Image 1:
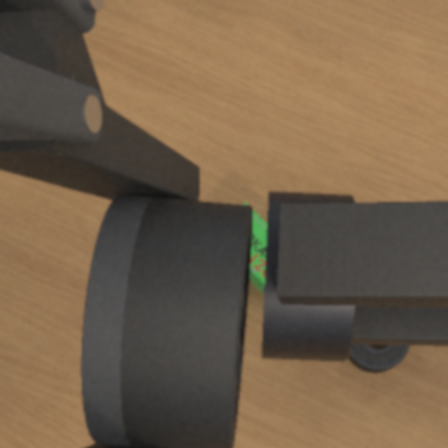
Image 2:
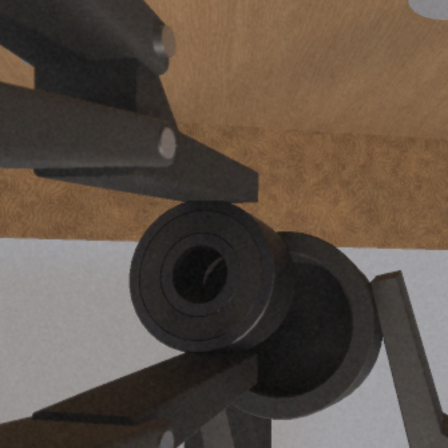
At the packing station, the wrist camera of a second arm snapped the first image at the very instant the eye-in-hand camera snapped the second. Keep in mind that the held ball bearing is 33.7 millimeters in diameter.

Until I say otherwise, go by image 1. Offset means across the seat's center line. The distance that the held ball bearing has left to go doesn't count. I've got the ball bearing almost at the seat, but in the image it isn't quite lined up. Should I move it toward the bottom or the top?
bottom
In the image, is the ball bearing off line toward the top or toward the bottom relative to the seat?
Toward the top
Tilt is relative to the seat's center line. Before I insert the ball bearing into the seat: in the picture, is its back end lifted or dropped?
Lifted
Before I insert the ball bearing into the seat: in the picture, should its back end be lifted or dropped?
Dropped
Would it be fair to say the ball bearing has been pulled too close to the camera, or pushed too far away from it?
pushed
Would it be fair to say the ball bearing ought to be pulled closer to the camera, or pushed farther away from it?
pulled
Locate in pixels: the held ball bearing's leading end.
[264, 275]
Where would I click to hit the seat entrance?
[243, 328]
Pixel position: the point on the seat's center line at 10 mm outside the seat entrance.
[297, 332]
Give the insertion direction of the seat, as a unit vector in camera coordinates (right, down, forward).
[-1.00, -0.08, -0.03]
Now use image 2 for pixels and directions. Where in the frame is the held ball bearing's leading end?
[228, 282]
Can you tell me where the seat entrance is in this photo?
[280, 323]
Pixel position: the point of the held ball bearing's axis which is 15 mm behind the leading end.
[203, 275]
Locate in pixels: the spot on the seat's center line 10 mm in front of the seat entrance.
[269, 321]
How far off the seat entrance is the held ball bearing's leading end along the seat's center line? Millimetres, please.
3 mm
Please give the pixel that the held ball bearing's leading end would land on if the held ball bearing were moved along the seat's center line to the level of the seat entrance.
[232, 283]
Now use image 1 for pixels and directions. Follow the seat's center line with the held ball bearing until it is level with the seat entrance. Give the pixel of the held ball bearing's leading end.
[249, 273]
